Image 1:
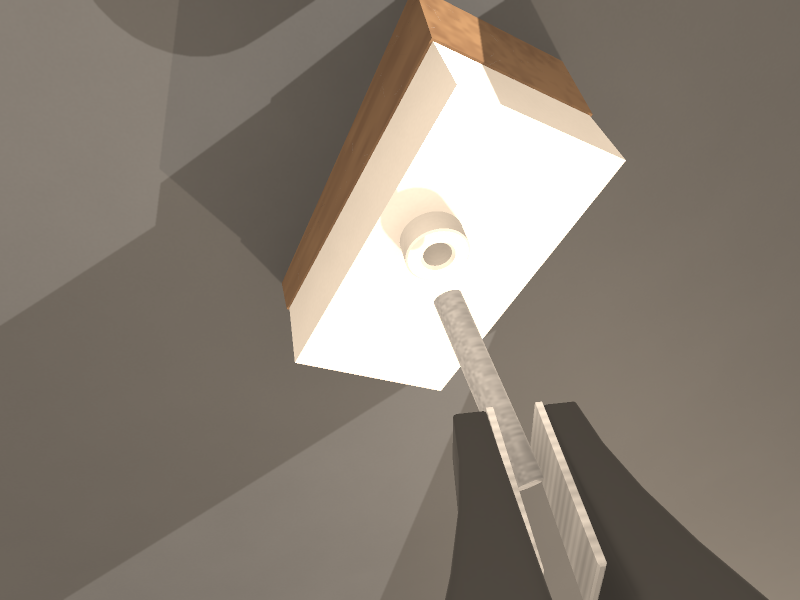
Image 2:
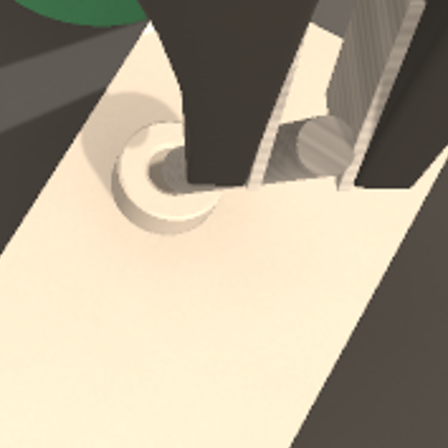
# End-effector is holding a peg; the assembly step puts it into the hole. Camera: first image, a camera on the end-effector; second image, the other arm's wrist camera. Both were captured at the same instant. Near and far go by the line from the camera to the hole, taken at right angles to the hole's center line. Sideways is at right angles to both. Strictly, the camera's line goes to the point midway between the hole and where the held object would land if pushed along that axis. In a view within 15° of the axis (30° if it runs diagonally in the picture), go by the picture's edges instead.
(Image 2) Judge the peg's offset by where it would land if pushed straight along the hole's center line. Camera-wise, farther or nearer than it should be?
Nearer
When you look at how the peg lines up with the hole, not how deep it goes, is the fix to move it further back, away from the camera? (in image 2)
Yes
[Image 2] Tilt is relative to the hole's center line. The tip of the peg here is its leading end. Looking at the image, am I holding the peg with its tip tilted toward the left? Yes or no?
Yes
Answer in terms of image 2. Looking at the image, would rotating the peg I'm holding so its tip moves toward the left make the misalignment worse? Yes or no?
Yes
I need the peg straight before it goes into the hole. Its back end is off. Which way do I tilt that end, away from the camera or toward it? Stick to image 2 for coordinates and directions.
Away from the camera.
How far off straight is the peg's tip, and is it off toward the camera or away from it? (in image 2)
12°, away from the camera
